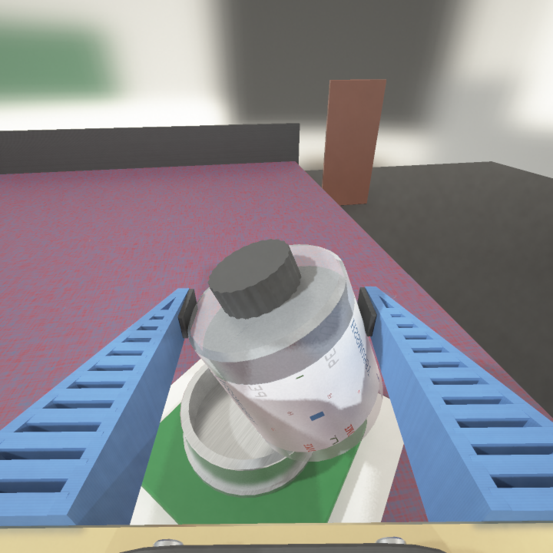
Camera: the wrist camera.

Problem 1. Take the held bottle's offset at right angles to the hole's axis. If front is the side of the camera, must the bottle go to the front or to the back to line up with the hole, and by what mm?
To the back, 17.9 mm.
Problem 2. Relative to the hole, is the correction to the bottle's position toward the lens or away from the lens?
Away from the lens
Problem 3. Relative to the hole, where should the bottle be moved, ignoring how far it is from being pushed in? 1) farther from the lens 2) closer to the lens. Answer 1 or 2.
1
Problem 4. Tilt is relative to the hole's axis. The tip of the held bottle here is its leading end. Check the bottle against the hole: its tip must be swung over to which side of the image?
Left
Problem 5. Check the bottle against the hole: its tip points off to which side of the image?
Right
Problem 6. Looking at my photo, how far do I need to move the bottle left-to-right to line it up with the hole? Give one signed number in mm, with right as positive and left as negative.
-35.4 mm
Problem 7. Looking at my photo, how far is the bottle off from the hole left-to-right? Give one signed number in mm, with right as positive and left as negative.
+35.4 mm
